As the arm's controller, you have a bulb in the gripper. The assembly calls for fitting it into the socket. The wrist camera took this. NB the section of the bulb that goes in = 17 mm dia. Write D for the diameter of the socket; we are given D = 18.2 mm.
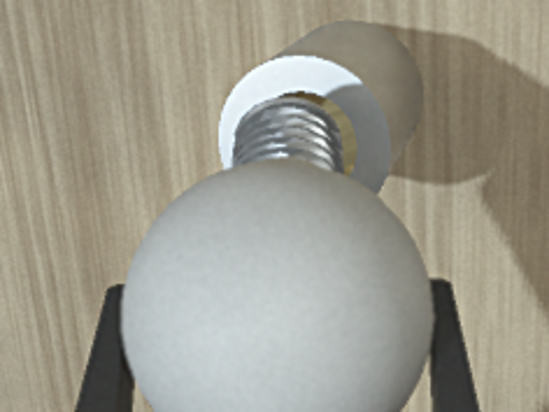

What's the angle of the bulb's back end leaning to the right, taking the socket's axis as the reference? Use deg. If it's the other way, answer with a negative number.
11.6
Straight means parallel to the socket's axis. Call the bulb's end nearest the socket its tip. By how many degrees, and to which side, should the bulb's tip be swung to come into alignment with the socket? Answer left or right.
11.6 degrees, right
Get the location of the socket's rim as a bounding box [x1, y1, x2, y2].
[250, 91, 357, 198]
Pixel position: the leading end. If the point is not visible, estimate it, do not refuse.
[288, 142]
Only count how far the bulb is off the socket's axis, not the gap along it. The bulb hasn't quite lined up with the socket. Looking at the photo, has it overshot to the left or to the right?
It has overshot to the right.
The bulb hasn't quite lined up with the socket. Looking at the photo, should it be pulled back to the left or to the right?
It should be pulled back to the left.
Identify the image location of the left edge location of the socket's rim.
[250, 143]
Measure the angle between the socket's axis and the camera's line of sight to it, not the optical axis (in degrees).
20.3
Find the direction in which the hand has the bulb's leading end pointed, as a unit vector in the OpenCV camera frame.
[0.00, -0.67, 0.74]
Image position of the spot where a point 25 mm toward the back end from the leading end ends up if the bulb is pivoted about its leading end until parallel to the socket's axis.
[240, 189]
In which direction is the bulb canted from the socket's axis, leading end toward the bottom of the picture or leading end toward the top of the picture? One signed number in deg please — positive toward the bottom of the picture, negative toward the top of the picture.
-18.3
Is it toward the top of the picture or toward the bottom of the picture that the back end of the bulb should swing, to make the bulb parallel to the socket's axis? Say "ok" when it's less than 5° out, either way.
Up
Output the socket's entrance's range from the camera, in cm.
17.1 cm
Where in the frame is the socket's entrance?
[303, 146]
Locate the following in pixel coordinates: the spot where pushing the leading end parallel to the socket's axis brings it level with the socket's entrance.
[308, 122]
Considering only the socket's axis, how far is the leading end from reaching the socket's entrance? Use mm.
13 mm
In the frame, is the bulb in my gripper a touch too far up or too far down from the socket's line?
up
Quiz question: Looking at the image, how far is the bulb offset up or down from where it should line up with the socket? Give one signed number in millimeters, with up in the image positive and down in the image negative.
+4 mm
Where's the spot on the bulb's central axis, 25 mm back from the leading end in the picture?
[283, 244]
